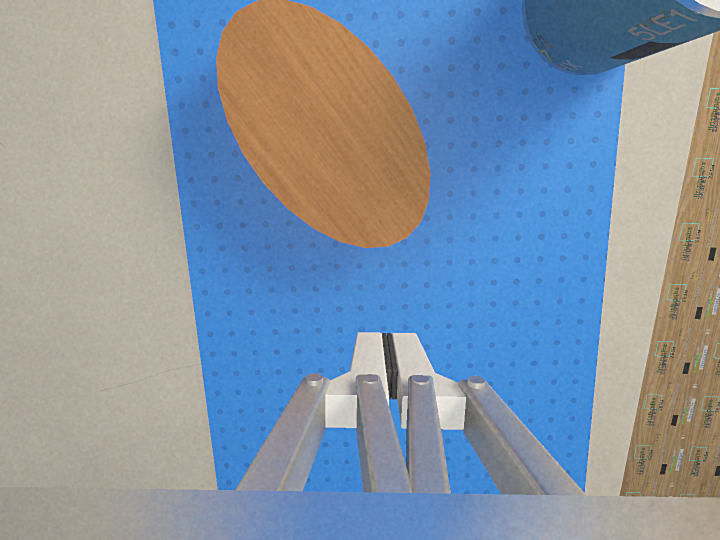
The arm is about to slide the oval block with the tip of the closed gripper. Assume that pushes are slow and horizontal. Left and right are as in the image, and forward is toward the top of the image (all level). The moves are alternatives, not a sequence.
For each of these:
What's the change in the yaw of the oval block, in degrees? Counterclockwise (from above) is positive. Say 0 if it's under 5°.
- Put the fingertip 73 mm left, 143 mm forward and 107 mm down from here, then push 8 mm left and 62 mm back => 31
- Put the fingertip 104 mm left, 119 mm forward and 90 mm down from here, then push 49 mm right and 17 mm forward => -20
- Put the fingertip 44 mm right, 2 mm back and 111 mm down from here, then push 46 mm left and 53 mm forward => 0
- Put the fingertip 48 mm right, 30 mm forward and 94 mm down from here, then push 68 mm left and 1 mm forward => -29
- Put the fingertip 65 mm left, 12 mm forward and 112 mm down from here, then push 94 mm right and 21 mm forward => 19
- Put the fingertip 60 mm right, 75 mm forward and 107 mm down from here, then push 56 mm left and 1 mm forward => 0
